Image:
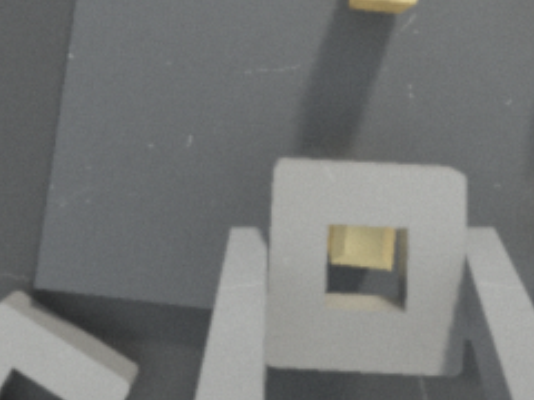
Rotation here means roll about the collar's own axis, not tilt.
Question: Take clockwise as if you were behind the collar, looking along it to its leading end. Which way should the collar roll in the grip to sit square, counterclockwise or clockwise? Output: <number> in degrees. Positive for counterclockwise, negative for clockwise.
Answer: 3
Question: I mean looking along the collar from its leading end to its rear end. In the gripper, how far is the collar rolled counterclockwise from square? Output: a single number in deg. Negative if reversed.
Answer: 3
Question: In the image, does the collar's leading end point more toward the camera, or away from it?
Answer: away
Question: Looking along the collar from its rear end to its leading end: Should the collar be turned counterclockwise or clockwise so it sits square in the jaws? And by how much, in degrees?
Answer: counterclockwise, 3°
